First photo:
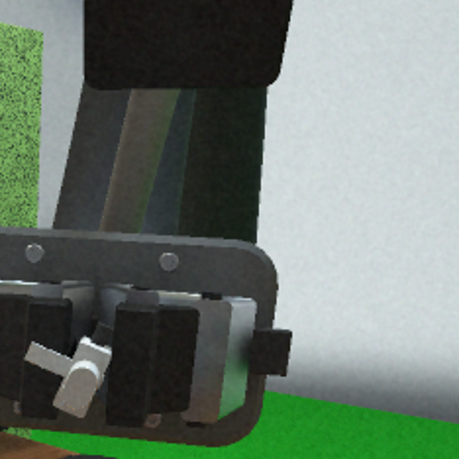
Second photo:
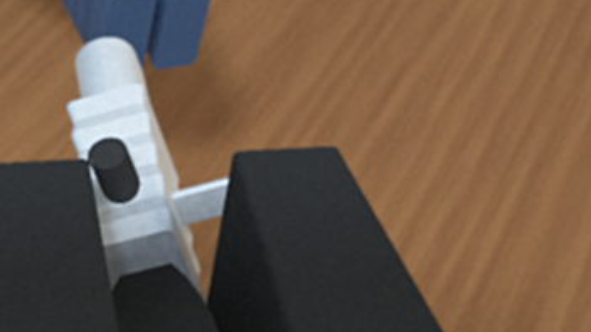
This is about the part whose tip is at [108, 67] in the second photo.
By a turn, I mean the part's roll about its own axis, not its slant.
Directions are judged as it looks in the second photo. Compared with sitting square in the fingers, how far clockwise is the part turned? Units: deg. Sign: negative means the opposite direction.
-19
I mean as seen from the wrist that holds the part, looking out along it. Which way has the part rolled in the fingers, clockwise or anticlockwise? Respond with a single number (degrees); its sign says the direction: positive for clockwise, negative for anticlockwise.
-19
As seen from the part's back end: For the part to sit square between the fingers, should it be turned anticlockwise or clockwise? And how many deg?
19 deg clockwise
